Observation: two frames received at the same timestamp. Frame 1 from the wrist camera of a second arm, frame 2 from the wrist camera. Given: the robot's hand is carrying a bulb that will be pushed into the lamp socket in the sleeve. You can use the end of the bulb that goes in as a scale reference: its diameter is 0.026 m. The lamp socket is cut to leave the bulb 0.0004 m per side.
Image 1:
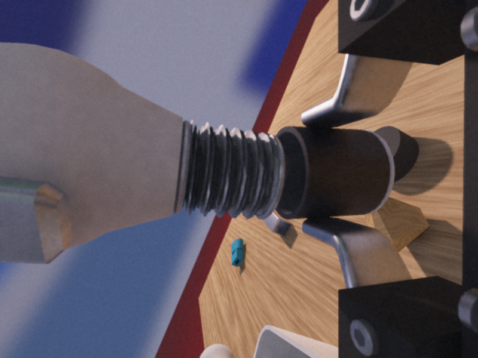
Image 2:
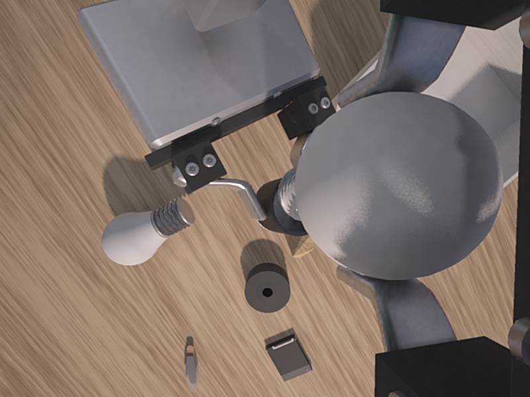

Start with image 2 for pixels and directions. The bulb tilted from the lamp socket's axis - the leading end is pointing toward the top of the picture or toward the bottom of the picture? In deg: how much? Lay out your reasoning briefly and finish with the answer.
Leading end at (304, 192)
50 mm back along its center line: (372, 188)
If it were straight, that would be at (389, 181)
The difference has a component of 5.2 px toward the bottom of the picture
At about 3.64 px/mm, that's 5.2 / 3.64 = 1.4 mm
Its back end leans asin(1.4 / 50) = 2° that way, so its leading end points toward the top of the picture
=> Up, 2°
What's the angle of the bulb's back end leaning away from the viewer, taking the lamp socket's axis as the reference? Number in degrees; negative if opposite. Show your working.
If it were straight, the bulb would be seen about 28° from end-on
It's seen about 22° from end-on
Its back end leans 28 - 22 = 6° toward the viewer, so its leading end points away from the viewer
=> -6
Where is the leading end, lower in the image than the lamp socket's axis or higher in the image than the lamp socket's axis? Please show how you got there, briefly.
Leading end at (304, 192), lamp socket at (299, 205)
Gap along the axis ≈ 8.3 mm
Pushed straight in, it lands at (295, 194)
Its miss has a component of 11.3 px toward the top of the picture
Scale that way ≈ 2.06 px/mm
Offset = 11.3 / 2.06 = 5.5 mm
=> Higher
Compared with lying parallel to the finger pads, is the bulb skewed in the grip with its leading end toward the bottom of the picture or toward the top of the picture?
Down
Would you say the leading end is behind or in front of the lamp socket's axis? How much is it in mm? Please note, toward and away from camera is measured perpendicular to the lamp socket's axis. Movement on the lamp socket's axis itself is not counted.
In front, 1.3 mm
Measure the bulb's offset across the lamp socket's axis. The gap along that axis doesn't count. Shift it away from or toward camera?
Away
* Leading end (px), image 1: (266, 176)
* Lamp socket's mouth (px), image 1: (284, 173)
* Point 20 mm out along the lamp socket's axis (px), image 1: (224, 173)
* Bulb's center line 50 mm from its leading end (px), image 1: (74, 155)
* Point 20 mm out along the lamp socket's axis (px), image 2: (321, 204)
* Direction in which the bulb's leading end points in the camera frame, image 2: [-0.23, 0.01, 0.97]
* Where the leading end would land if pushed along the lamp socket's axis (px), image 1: (292, 176)
